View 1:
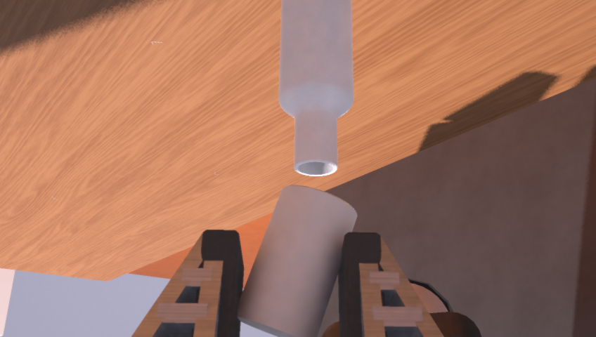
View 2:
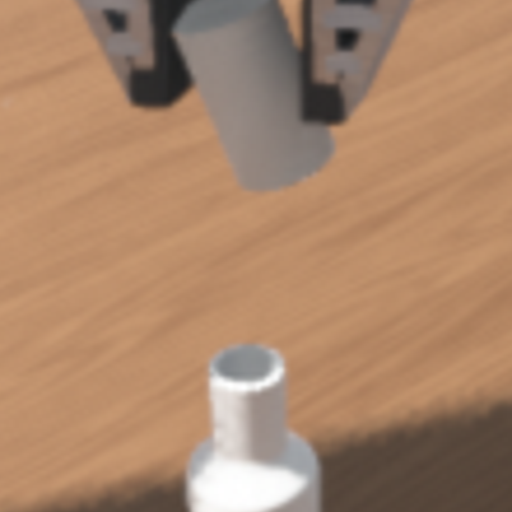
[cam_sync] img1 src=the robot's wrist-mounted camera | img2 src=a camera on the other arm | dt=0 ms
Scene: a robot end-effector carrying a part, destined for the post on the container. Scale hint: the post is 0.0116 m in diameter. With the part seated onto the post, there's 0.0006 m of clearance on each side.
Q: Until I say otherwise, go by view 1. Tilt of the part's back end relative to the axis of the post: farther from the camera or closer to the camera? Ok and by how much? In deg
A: 0°

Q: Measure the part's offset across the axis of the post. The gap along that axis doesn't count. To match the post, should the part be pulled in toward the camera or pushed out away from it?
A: Pushed out

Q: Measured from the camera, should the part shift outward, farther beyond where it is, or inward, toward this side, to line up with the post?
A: Outward

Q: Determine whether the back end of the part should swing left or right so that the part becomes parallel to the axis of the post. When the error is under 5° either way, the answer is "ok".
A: Right

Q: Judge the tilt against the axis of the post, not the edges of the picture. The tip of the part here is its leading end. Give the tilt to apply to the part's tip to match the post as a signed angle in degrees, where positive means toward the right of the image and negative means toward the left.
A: -19°
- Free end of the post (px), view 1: (315, 168)
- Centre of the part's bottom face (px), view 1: (319, 202)
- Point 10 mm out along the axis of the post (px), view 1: (315, 204)
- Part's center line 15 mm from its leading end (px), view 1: (295, 269)
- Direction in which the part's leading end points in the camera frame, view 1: [0.33, -0.88, 0.33]
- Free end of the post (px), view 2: (246, 365)
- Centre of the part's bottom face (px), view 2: (286, 164)
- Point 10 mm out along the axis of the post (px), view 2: (243, 311)
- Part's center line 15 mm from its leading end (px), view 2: (253, 81)
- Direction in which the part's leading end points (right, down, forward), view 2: [0.35, 0.79, 0.51]
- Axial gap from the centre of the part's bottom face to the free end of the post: 18.7 mm
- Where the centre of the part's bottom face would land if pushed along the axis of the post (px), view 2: (290, 264)
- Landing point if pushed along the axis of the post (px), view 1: (319, 121)

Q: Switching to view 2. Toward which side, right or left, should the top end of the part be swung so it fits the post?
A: right

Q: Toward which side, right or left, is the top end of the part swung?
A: left
